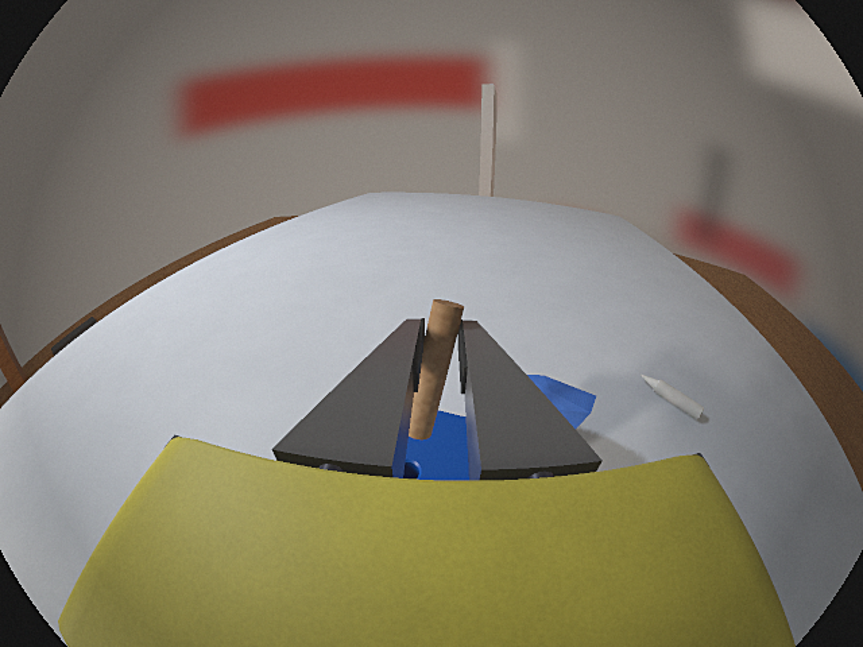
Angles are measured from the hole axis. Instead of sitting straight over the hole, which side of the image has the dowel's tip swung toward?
Left
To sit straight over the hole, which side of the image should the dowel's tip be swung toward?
Right
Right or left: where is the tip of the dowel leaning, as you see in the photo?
left
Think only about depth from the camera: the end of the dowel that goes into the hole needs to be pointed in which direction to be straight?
Away from the camera
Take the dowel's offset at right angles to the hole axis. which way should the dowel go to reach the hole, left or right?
left
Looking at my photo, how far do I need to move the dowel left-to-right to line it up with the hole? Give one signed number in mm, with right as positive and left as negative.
-6.5 mm
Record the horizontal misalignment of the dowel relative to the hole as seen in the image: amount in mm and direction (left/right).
6.5 mm right
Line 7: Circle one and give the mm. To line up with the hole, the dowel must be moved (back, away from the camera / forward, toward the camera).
Forward, toward the camera, 2.1 mm
